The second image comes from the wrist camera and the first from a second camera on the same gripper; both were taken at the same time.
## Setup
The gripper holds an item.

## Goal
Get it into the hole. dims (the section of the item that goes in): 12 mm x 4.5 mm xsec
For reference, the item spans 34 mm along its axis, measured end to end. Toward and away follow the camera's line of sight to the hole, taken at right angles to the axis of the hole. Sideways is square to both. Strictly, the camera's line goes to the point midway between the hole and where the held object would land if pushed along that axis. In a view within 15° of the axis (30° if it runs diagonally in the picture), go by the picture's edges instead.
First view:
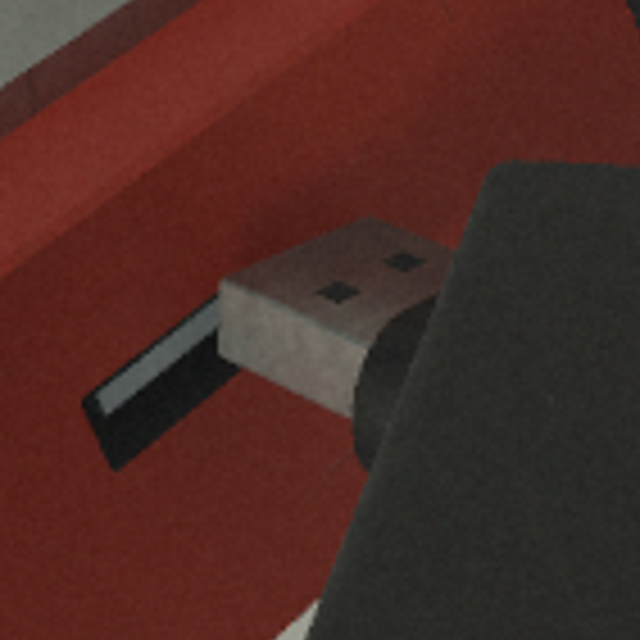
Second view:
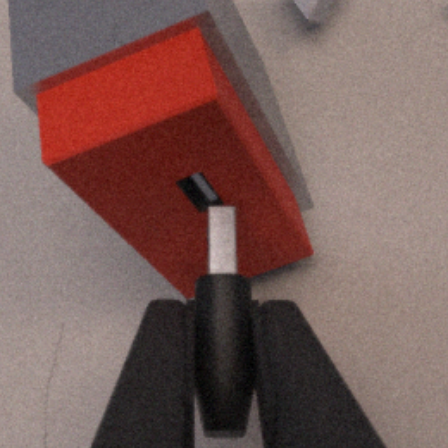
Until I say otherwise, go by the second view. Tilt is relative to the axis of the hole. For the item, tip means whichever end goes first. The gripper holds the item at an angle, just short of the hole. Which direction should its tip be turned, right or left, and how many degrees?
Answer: Left, 12.6 degrees
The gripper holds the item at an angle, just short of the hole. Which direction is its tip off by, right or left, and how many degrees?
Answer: Right, 12.6 degrees
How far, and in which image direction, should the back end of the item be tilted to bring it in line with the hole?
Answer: 12.6° to the right
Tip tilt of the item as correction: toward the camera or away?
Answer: As correction, the tip should be tilted 8.7° away from the camera.
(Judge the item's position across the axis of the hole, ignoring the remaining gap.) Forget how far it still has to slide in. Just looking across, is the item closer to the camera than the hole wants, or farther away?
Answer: farther away
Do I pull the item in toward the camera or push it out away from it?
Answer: Pull it in toward the camera, 7.0 mm.
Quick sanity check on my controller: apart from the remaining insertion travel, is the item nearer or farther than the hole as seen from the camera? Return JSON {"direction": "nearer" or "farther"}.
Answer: {"direction": "farther"}
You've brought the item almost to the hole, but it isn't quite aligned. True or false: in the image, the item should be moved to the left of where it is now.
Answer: True
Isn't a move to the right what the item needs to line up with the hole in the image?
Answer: No
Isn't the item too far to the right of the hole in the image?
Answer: Yes
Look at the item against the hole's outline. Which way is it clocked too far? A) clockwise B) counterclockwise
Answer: A
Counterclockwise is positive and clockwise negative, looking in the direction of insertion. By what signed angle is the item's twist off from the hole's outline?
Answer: -19.8°
